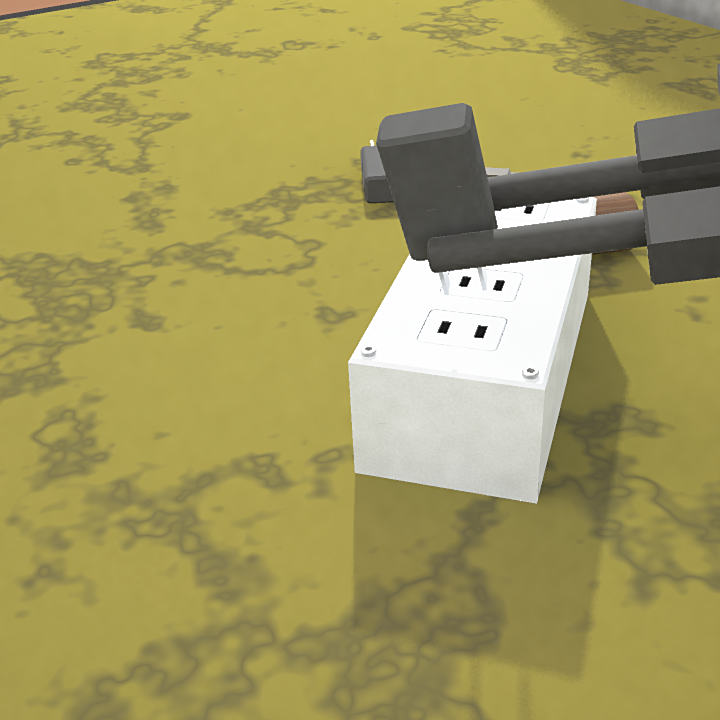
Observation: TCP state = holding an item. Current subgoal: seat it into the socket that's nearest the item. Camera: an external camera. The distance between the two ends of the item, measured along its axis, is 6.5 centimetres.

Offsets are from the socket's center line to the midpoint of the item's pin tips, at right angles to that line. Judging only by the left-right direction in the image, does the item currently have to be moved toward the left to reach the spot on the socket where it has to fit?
Yes
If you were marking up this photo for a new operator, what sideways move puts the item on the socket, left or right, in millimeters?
Left, 1.1 mm
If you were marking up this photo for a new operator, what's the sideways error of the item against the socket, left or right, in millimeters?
Right, 1.1 mm
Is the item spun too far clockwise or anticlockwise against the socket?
anticlockwise
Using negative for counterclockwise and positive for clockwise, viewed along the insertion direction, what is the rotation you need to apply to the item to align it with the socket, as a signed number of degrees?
+8°
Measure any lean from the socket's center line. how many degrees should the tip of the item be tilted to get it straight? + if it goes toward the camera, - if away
+11°
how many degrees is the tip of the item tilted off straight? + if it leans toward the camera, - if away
-11°
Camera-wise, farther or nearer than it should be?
Nearer
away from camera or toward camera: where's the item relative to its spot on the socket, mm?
toward camera, 1.8 mm
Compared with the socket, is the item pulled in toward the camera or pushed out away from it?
Pulled in
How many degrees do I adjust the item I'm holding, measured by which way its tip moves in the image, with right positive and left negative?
-12°
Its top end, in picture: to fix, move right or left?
right
